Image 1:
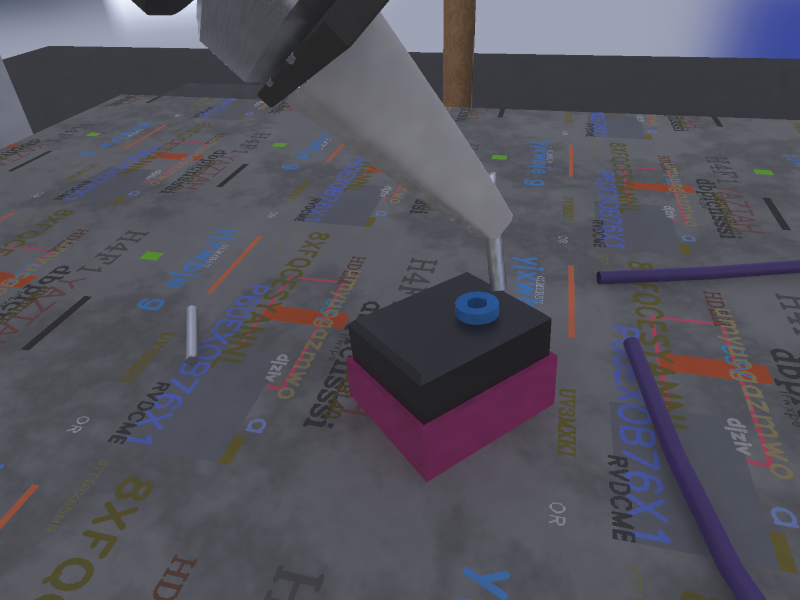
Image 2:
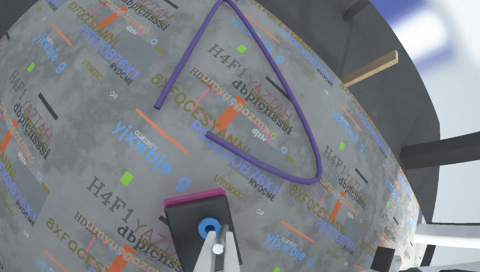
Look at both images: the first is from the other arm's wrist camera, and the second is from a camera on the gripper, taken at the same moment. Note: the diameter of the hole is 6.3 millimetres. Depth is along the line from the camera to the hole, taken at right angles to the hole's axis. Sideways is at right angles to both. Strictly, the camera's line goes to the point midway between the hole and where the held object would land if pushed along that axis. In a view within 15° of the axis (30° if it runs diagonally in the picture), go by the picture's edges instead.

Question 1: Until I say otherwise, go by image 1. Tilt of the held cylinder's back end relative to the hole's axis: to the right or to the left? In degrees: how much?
left, 5°
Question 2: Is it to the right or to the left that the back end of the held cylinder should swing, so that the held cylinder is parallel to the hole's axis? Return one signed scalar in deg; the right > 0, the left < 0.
5
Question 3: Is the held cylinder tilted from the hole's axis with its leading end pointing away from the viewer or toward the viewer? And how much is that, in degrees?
toward, 15°
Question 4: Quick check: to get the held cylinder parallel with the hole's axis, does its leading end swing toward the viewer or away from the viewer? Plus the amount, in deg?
away, 15°
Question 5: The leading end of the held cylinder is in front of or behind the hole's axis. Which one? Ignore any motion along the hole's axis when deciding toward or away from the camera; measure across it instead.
in front
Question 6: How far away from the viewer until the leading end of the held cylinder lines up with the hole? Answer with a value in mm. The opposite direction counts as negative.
4.7
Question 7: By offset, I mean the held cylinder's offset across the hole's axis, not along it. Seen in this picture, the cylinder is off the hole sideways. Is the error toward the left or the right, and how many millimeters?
Toward the right, 6.5 mm
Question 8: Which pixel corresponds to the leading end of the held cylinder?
[498, 290]
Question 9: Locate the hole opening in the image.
[476, 302]
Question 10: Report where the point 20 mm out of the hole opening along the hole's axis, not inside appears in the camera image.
[475, 243]
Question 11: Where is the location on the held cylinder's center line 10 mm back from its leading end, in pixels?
[495, 256]
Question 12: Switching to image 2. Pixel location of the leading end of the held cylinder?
[224, 227]
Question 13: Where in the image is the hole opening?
[210, 229]
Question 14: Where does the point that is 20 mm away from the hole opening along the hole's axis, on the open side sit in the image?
[214, 242]
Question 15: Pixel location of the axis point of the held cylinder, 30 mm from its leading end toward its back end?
[218, 246]
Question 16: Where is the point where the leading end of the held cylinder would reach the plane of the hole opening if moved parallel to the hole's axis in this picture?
[222, 224]
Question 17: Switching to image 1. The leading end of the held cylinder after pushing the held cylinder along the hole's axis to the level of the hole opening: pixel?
[498, 310]
